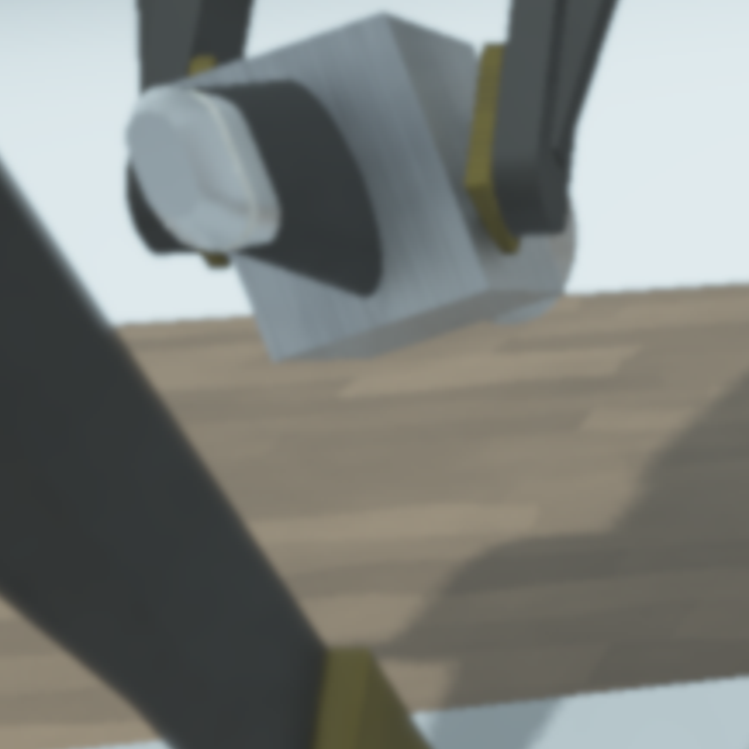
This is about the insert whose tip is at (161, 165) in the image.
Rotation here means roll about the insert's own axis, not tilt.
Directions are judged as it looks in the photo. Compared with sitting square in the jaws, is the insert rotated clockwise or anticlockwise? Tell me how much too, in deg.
anticlockwise, 14°
